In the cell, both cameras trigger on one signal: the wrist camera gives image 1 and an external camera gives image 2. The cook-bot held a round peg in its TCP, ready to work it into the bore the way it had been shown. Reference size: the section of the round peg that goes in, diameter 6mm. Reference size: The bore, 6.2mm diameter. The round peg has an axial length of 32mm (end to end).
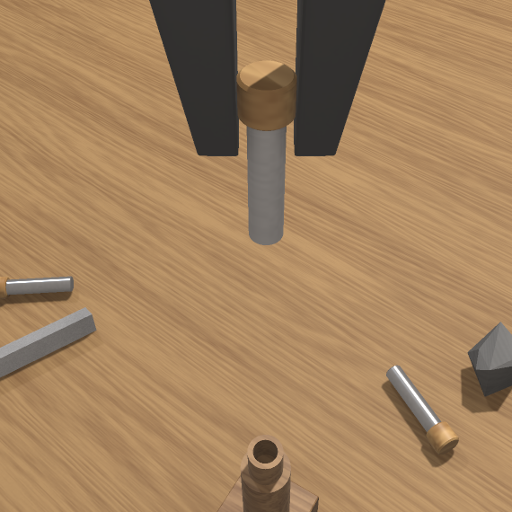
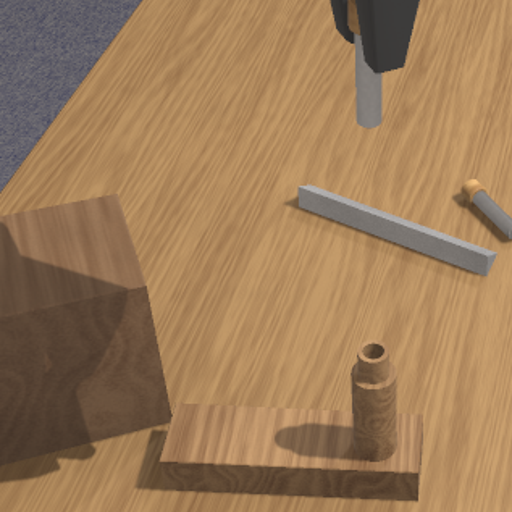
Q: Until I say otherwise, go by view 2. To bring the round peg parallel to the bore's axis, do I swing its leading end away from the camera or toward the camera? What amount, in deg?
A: Toward, 0.5°

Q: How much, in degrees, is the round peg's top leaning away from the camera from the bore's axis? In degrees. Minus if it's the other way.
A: -0.5

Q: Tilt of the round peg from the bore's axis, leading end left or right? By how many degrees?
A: Left, 0.6°

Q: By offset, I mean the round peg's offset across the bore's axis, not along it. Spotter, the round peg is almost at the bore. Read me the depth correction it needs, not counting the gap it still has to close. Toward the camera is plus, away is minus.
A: -1 mm

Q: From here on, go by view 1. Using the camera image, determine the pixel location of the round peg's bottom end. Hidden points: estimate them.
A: (265, 233)

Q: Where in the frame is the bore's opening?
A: (265, 451)

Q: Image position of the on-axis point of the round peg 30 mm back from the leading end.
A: (266, 87)

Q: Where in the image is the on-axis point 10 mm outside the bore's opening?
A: (264, 431)

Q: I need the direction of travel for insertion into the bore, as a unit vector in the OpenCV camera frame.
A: [0.01, 0.74, 0.68]

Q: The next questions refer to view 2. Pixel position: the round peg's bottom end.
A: (369, 121)

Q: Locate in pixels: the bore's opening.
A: (373, 351)

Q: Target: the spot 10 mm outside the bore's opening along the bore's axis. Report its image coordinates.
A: (372, 325)

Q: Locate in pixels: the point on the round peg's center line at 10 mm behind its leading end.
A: (368, 85)

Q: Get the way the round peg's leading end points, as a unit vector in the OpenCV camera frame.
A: [-0.07, 0.72, 0.69]

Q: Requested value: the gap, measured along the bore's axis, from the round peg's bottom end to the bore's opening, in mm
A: 78 mm

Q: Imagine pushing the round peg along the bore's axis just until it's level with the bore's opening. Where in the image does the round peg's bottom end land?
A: (374, 353)

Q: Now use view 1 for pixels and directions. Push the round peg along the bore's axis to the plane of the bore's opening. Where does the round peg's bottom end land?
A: (268, 451)
